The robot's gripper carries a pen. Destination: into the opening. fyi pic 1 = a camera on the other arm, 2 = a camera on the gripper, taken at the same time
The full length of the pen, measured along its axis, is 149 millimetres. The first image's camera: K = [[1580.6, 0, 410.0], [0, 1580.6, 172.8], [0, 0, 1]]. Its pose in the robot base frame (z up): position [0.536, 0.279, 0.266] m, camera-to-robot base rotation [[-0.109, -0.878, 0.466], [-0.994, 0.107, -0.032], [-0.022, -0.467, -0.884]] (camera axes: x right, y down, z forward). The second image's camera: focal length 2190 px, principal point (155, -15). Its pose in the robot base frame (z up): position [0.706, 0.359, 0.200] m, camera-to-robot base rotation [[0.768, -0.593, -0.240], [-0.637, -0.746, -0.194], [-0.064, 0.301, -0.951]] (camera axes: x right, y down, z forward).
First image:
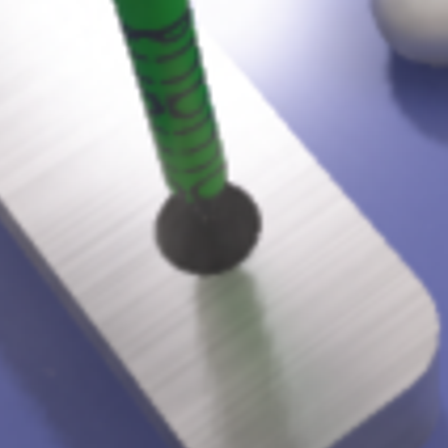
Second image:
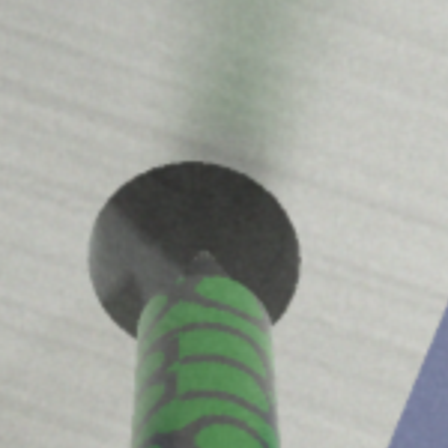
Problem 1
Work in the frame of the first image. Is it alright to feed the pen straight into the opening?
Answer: No. Tilt the pen's tail end 3° to the near side, pivoting on its leading end. Then push it straight in.
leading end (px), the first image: (208, 220)
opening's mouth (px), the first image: (208, 226)
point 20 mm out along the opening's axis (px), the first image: (190, 168)
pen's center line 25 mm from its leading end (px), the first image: (187, 139)
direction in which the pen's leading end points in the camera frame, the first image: [0.02, 0.51, 0.86]
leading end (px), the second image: (204, 256)
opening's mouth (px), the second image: (193, 260)
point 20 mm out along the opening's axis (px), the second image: (181, 374)
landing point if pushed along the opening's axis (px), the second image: (204, 255)
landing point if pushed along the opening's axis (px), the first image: (208, 221)
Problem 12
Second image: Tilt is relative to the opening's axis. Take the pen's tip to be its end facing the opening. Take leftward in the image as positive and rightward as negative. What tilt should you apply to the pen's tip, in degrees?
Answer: -2°
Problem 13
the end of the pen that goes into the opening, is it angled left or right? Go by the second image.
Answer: left
